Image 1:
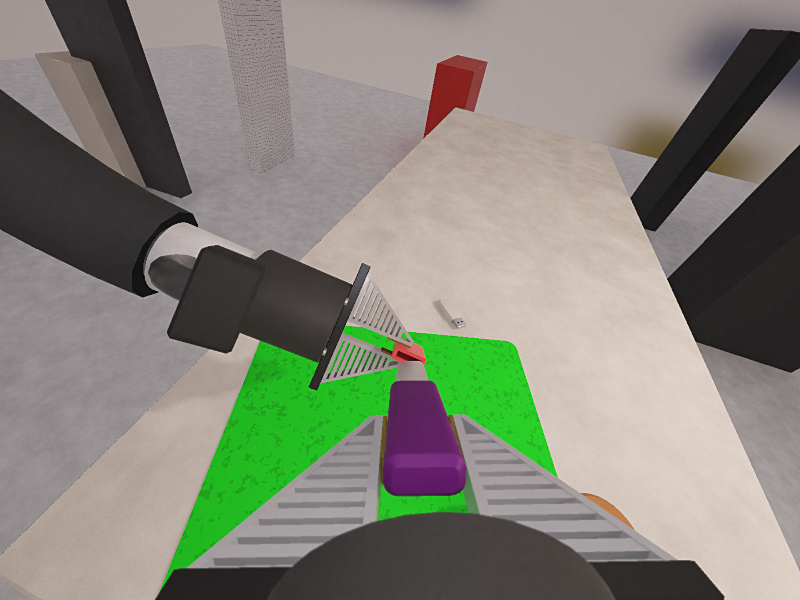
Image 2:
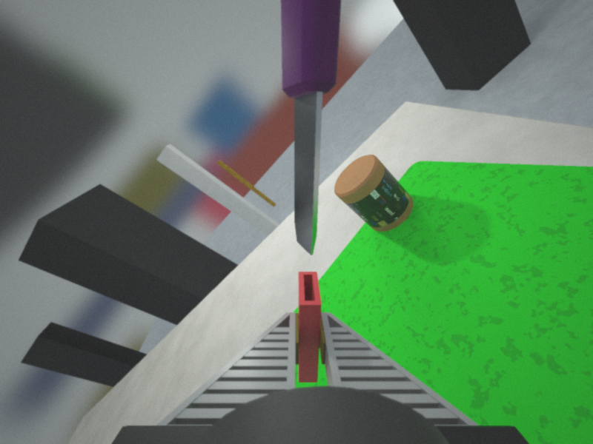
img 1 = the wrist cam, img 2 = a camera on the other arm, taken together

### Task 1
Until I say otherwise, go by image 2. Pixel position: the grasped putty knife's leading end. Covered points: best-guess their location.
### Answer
(304, 247)
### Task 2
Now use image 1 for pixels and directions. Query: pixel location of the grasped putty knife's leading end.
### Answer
(409, 361)
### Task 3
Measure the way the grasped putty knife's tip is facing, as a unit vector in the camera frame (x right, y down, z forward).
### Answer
[0.00, -0.05, 1.00]
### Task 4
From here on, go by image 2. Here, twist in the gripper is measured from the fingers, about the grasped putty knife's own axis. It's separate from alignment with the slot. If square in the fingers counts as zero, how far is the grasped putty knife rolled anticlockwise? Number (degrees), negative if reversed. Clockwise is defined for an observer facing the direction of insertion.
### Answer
0
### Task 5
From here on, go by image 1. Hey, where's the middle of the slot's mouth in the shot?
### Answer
(408, 358)
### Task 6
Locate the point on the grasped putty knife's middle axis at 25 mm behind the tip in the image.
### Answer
(411, 374)
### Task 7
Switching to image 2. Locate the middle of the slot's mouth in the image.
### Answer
(308, 286)
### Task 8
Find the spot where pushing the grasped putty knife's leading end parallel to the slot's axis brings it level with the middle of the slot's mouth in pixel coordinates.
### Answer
(303, 288)
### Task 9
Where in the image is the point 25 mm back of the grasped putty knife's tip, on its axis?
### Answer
(305, 179)
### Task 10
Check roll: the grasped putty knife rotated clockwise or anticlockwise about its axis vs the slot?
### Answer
Anticlockwise
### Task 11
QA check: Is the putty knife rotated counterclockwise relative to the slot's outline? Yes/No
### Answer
Yes
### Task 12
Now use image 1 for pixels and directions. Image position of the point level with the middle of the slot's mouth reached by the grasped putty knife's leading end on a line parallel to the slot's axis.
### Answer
(408, 355)
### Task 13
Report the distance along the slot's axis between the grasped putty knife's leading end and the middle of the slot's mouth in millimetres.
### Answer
18 mm
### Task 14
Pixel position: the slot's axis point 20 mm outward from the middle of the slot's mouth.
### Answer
(409, 366)
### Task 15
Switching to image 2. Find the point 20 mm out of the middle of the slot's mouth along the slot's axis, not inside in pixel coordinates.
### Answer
(309, 241)
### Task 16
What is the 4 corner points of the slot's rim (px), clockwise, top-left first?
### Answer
(303, 274), (312, 274), (315, 300), (304, 300)
